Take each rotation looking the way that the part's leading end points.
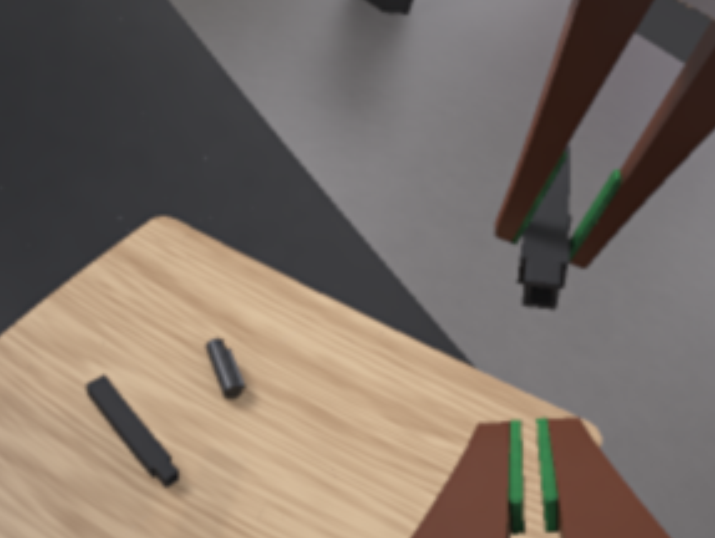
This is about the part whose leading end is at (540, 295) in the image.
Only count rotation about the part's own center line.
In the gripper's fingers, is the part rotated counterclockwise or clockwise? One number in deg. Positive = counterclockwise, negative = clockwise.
-19.7
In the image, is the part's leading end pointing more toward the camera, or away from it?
toward
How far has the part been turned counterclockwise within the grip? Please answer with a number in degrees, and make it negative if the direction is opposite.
-19.7
